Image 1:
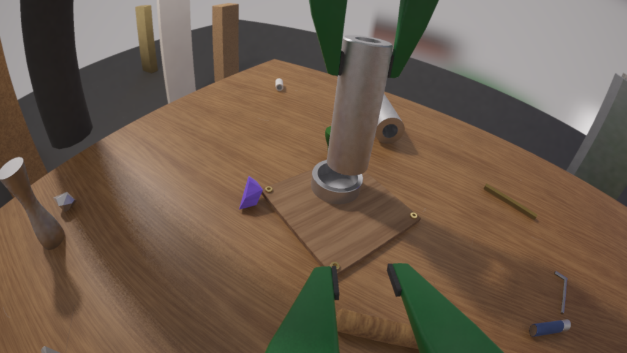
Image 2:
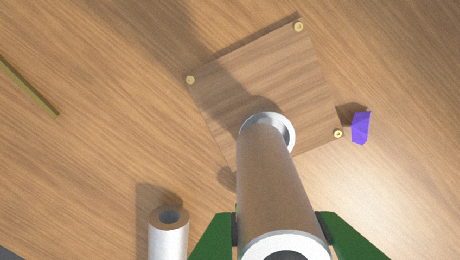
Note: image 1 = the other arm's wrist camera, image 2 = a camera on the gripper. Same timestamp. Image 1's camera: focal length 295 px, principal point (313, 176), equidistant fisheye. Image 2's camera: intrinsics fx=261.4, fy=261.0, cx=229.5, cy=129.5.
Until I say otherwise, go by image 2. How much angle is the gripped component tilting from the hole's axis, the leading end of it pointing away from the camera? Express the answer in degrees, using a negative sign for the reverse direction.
-3.3
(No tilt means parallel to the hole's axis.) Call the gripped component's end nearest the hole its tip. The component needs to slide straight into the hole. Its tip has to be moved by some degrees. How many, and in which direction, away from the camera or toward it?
3.3 degrees, away from the camera.
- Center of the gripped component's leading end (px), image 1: (347, 163)
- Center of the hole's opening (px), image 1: (337, 174)
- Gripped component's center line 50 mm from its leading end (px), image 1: (356, 109)
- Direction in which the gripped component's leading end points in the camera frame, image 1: [-0.09, 0.80, 0.59]
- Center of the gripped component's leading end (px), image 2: (259, 145)
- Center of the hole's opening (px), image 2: (266, 139)
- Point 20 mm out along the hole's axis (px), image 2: (270, 149)
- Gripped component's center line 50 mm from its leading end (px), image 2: (267, 183)
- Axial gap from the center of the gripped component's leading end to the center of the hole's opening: 12 mm
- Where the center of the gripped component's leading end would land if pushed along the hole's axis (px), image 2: (258, 139)
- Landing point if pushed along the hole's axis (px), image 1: (345, 174)
